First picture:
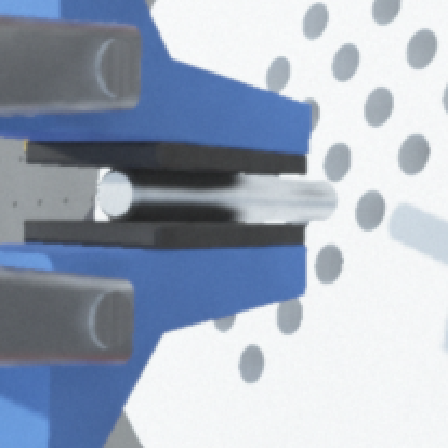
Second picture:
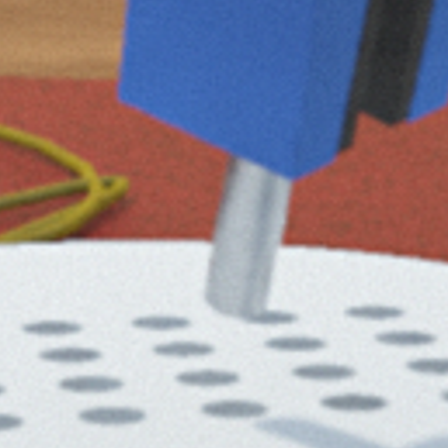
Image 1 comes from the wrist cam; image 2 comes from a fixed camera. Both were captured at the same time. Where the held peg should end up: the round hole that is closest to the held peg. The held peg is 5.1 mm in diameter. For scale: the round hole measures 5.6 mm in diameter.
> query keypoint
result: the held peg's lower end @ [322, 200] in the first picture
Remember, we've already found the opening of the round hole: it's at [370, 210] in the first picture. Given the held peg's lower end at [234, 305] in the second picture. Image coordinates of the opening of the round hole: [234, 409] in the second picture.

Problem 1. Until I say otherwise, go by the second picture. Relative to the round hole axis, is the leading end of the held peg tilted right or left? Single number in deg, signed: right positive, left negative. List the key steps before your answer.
Leading end at [234, 305]
10 mm back along its center line: [255, 191]
If it were straight, that would be at [235, 177]
The difference has a component of 20.0 px right
At about 13.22 px/mm, that's 20.0 / 13.22 = 1.5 mm
Its rear end leans asin(1.5 / 10) = 9° that way, so its leading end points left
Answer: -9

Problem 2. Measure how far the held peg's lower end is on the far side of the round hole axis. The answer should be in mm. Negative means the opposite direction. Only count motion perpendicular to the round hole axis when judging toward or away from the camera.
0.0

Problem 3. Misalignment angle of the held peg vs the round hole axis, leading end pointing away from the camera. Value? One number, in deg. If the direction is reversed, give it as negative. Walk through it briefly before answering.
If it were straight, the held peg would be seen about 77° from end-on
It's seen about 61° from end-on
Its rear end leans 77 - 61 = 16° towards the camera, so its leading end points away from the camera
Answer: 16
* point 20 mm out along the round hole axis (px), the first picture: [250, 183]
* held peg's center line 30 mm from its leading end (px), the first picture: [169, 195]
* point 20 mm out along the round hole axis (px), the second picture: [237, 156]
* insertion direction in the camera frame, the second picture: [0.01, 0.94, 0.35]
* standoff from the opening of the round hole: 8.4 mm
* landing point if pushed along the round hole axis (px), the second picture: [232, 409]
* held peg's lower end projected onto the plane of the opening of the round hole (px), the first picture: [369, 210]
